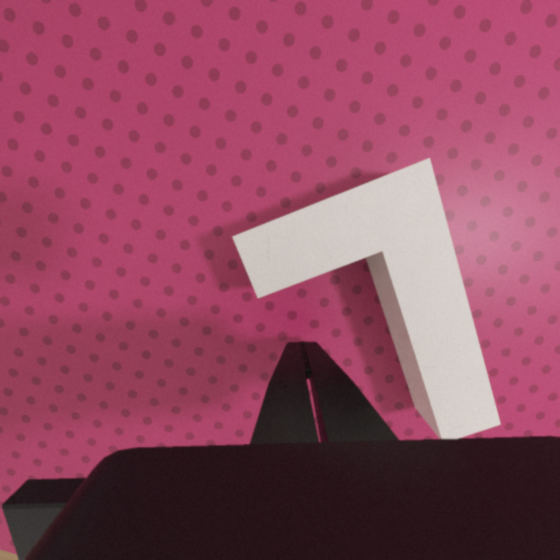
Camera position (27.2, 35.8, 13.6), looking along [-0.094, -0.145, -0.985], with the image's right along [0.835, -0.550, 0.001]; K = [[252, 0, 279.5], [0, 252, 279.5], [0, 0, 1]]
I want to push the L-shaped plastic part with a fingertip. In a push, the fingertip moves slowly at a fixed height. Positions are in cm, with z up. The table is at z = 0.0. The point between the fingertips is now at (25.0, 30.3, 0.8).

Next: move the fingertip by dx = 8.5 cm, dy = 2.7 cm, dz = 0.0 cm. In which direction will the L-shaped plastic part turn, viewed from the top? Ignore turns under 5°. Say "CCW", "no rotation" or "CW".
CW
